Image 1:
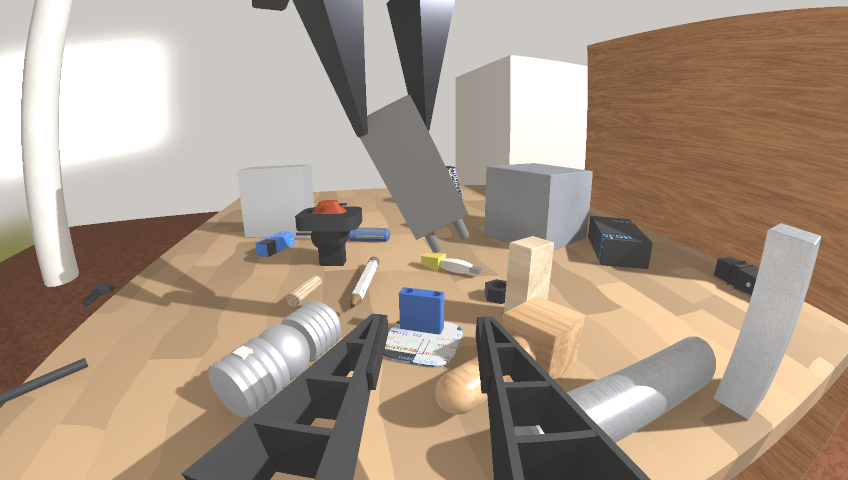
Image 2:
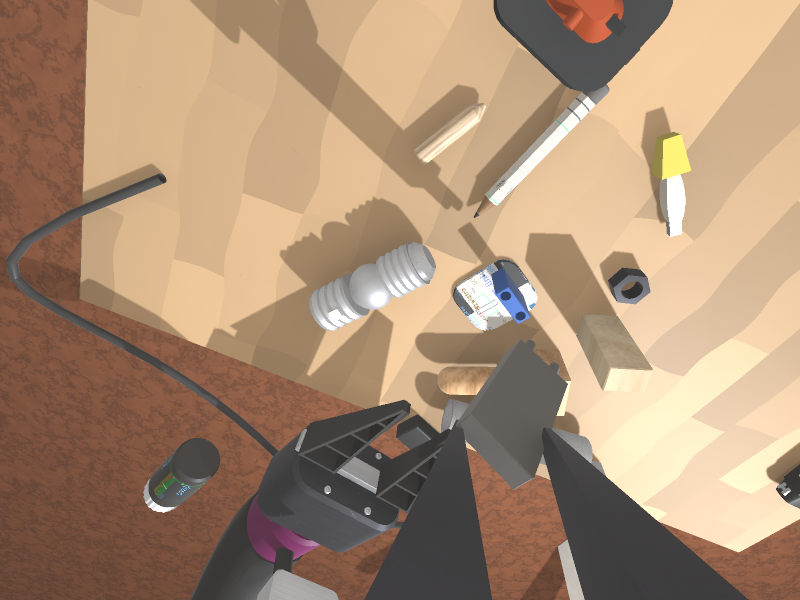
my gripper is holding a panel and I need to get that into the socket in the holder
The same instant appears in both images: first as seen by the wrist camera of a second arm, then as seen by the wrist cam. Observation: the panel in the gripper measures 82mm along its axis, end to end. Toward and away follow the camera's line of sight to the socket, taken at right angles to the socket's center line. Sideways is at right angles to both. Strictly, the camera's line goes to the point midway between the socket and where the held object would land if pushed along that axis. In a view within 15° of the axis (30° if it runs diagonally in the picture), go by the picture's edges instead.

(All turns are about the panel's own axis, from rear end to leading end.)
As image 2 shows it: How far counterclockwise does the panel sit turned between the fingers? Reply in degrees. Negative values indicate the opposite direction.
-32.3
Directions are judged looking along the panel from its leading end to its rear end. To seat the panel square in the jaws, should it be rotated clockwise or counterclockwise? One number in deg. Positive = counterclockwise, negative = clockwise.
-32.3
